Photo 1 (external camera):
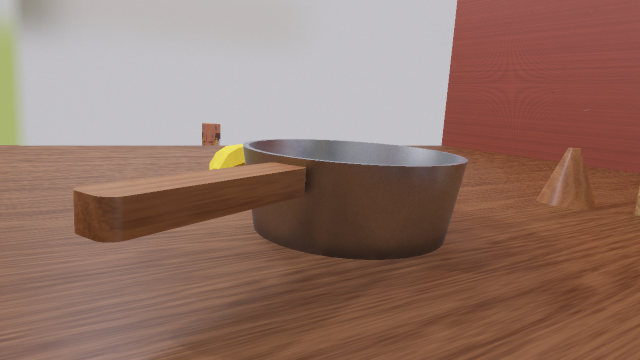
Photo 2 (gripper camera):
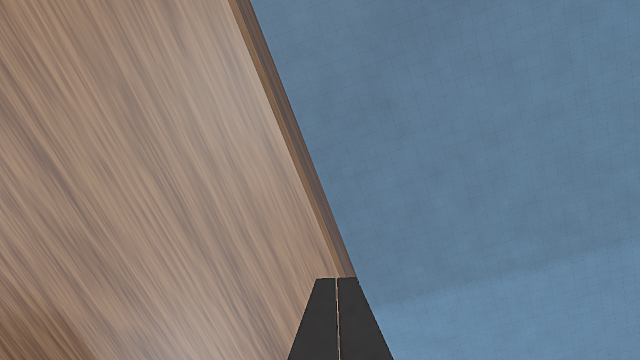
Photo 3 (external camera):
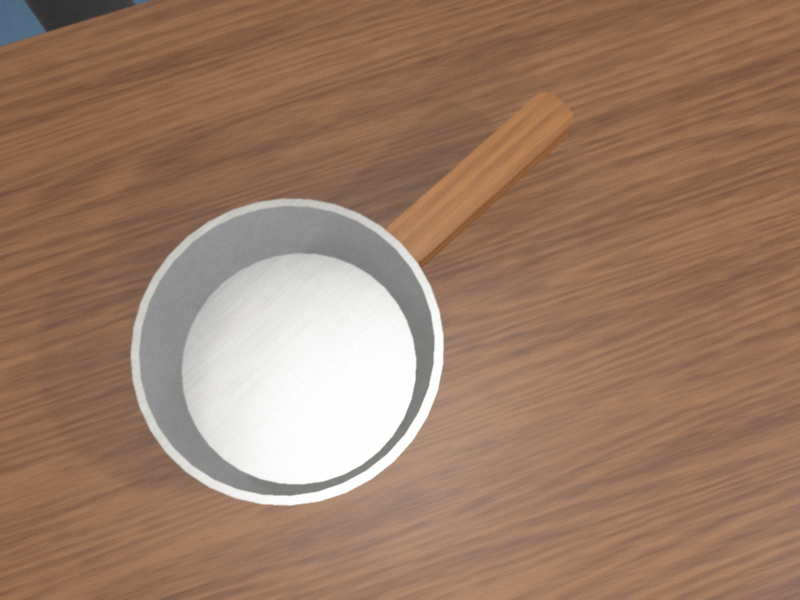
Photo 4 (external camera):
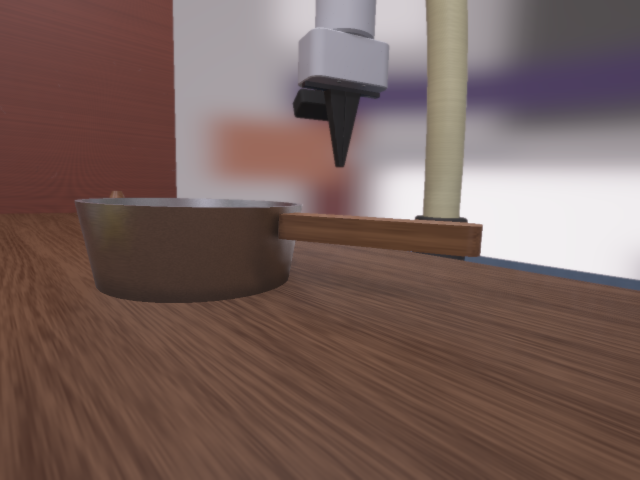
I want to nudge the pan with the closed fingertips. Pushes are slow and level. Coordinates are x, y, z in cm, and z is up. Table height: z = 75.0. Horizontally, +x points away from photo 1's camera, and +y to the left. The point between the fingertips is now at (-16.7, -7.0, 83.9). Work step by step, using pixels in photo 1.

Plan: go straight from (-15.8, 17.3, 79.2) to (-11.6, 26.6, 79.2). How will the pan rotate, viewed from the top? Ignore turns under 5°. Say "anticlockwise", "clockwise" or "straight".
Center of mass: (344, 201)
Path: (309, 206) to (99, 171)
Looking along the push, its line passes 11.9 cm left of the center of mass.
Pushing on the left turns it clockwise.
Answer: clockwise
